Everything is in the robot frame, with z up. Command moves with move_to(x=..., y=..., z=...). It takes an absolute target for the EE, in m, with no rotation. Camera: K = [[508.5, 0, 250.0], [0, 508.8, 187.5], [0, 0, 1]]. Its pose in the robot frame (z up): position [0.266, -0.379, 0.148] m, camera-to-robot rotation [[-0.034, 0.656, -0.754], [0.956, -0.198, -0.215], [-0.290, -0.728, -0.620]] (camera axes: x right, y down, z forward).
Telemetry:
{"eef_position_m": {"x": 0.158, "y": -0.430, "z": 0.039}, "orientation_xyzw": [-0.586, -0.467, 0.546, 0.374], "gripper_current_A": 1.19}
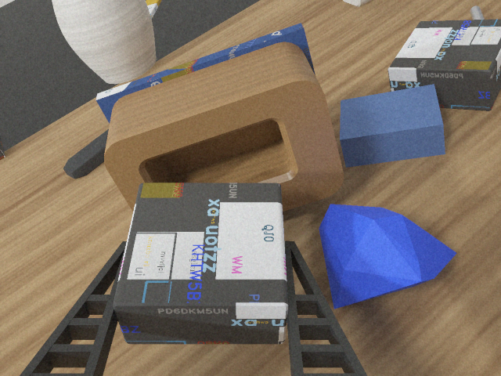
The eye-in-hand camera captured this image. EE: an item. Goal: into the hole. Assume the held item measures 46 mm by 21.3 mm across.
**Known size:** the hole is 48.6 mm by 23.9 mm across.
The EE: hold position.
move_to(x=0.158, y=-0.430, z=0.039)
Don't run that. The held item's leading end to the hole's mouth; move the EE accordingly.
move_to(x=0.145, y=-0.427, z=0.042)
